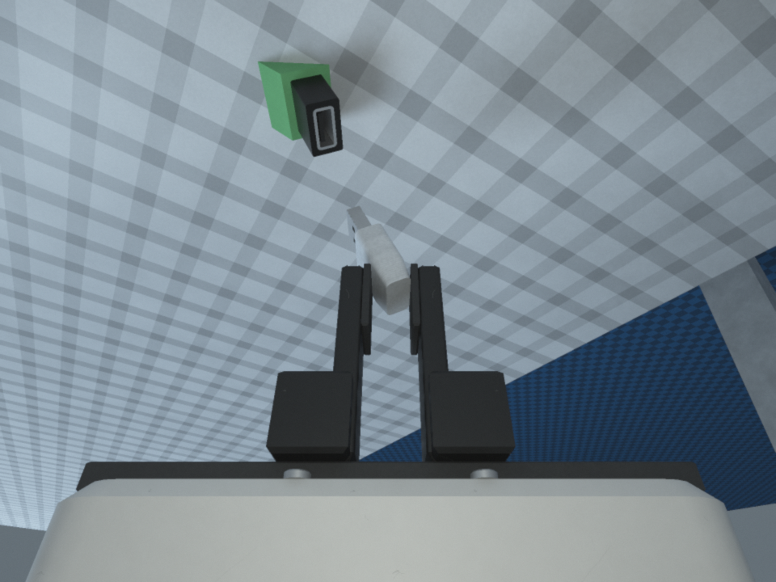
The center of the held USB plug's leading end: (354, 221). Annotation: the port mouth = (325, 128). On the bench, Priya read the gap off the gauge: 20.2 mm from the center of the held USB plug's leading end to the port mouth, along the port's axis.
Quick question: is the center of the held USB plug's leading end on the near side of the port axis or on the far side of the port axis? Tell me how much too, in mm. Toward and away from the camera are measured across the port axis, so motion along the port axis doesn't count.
far side, 20 mm

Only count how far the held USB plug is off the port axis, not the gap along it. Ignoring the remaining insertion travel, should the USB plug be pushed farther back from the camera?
No.

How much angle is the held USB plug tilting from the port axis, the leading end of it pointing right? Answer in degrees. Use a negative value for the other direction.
0
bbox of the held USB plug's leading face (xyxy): [345, 204, 361, 236]
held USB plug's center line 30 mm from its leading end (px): (394, 289)
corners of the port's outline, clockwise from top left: (315, 112), (330, 108), (334, 144), (320, 147)
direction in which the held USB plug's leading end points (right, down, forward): [-0.42, -0.72, 0.55]
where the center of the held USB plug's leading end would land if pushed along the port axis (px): (332, 183)
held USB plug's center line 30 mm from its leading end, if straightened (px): (393, 289)
